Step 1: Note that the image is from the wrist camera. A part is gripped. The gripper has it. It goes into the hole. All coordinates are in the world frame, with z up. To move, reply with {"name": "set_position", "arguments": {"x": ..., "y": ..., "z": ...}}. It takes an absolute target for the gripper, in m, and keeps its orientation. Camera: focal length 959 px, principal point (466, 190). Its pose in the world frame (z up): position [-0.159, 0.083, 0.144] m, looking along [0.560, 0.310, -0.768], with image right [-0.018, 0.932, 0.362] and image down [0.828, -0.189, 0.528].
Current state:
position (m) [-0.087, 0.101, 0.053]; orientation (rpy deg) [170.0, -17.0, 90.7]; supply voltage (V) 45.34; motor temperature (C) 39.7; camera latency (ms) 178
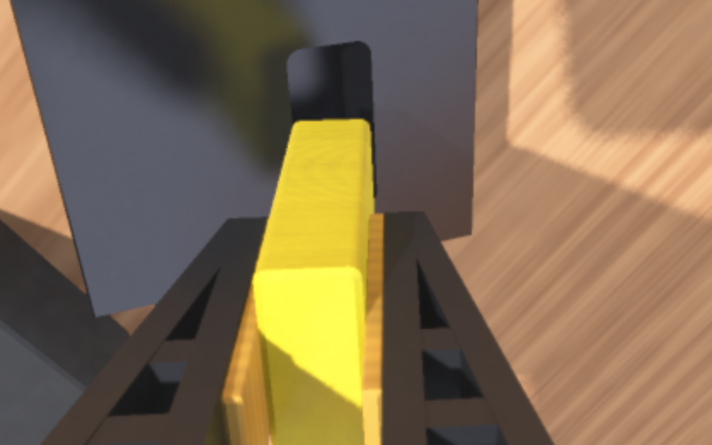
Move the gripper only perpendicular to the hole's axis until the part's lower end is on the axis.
{"name": "set_position", "arguments": {"x": -0.090, "y": 0.105, "z": 0.053}}
